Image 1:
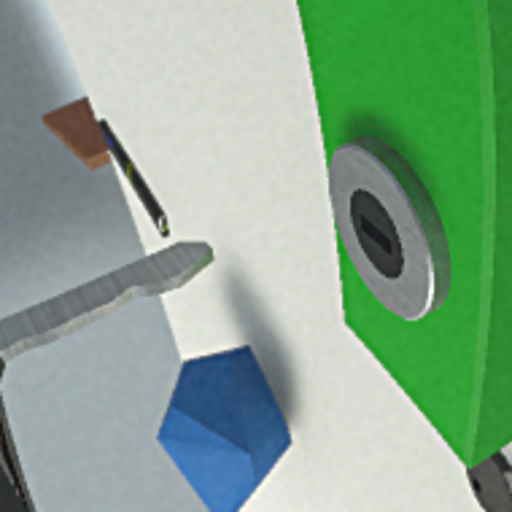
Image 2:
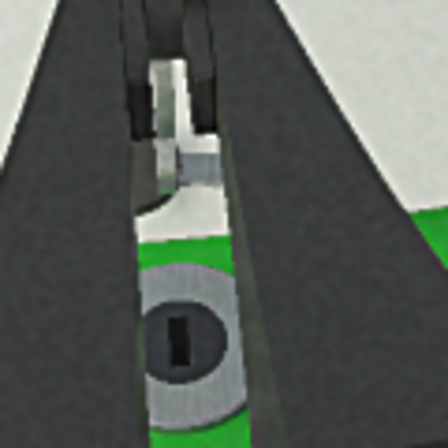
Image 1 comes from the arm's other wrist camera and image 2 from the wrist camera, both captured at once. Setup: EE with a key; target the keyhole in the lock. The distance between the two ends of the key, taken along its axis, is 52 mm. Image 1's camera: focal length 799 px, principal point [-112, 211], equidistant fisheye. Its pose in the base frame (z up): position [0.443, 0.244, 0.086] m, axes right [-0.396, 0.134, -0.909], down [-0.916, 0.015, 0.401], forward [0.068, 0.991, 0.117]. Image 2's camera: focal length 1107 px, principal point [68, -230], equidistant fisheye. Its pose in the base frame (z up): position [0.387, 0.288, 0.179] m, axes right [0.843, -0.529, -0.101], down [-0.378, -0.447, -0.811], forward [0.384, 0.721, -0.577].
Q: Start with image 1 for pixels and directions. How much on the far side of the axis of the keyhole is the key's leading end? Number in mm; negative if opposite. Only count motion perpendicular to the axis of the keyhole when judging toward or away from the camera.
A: +9.4

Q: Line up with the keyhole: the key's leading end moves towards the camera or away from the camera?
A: towards

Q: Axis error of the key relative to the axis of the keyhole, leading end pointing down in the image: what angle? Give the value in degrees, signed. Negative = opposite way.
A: +0.3

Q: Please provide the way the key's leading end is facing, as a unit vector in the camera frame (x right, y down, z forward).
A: [0.91, -0.39, -0.10]

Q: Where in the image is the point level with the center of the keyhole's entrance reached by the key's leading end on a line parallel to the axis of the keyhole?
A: [328, 193]

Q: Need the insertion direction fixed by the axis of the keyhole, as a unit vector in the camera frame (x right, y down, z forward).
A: [0.91, -0.40, -0.12]

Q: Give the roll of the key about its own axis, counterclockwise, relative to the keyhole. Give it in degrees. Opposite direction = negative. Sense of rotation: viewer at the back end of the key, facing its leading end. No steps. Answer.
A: 0.0

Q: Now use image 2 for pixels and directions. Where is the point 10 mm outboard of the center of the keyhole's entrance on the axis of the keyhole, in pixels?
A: [177, 309]

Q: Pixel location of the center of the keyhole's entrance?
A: [179, 341]

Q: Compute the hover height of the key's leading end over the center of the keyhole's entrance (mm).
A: 20.0 mm

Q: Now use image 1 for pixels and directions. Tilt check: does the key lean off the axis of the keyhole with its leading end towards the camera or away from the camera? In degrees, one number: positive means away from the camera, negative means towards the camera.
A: +1.2

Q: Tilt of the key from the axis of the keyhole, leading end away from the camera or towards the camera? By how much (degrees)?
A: away, 1.2 degrees

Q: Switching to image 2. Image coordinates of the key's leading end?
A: [166, 187]

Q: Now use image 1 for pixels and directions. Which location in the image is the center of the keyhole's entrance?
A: [376, 234]

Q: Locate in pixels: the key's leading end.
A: [210, 250]

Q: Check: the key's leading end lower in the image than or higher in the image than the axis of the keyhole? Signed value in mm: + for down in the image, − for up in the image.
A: -8.1

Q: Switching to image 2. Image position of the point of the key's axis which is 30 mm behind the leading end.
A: [161, 36]

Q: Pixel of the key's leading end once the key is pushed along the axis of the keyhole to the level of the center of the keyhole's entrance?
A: [171, 263]

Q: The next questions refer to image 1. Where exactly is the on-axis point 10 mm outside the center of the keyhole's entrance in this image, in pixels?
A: [315, 266]

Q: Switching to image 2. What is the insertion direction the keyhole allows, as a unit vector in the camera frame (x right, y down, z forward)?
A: [0.10, 0.81, 0.58]

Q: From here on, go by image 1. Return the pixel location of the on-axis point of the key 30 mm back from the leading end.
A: [13, 337]

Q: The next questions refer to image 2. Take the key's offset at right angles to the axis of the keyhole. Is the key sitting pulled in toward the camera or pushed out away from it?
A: Pushed out away from the camera, 12.4 mm.

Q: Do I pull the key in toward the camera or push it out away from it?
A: Pull it in toward the camera, 12.4 mm.
